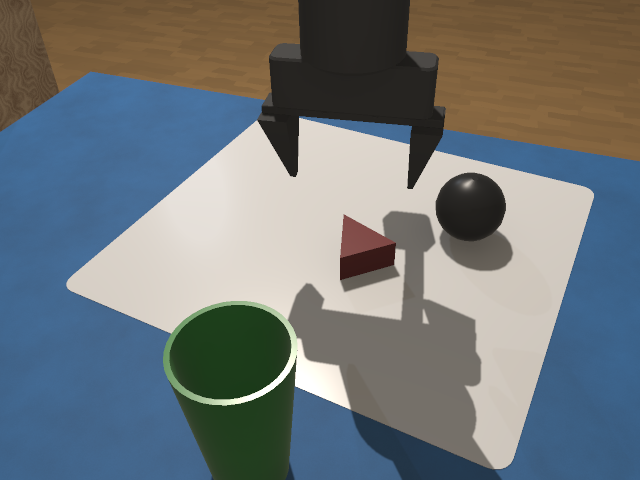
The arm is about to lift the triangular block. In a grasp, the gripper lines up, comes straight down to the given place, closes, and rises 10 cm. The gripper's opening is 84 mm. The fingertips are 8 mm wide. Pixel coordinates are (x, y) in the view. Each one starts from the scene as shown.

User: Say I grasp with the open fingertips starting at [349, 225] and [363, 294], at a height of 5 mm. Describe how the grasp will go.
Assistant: It's held firmly, and lifts cleanly.

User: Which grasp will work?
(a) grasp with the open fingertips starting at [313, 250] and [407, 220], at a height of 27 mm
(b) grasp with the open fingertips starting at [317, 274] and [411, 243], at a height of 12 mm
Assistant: (b)

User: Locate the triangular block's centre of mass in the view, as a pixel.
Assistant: [359, 248]

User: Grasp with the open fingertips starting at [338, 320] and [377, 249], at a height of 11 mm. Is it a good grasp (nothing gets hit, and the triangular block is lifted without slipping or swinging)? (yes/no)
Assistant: no

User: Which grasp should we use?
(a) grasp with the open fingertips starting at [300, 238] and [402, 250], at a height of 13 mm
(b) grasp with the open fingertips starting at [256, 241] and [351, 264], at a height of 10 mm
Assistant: (a)
